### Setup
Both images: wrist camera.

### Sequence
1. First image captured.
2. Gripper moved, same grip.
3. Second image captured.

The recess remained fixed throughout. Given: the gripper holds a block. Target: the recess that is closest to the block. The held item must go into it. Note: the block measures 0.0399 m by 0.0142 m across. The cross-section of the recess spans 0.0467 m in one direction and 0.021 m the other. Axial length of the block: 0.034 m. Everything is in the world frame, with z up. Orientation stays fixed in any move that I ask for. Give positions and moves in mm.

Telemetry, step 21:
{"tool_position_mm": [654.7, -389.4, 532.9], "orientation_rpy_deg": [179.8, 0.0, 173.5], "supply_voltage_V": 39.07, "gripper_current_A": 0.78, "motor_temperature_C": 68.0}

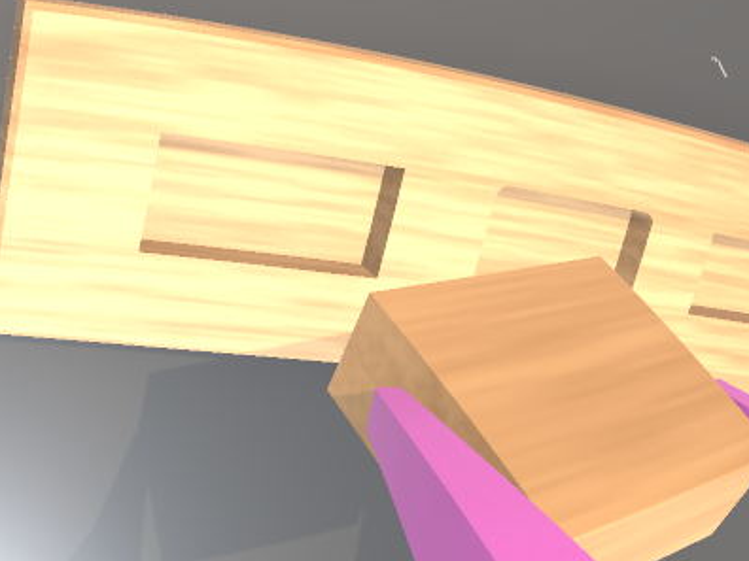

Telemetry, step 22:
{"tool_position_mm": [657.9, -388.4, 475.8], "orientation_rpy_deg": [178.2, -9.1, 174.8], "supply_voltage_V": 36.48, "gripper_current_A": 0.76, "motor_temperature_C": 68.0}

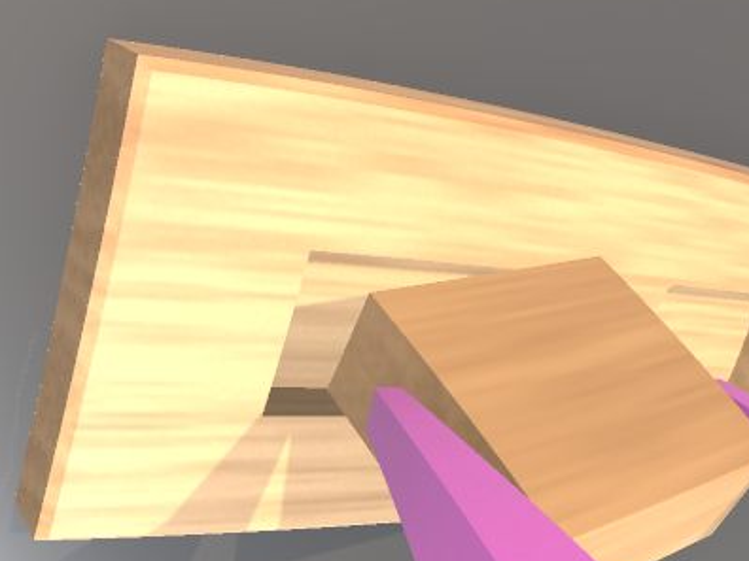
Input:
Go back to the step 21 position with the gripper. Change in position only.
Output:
[-3.2, -1.0, 57.1]
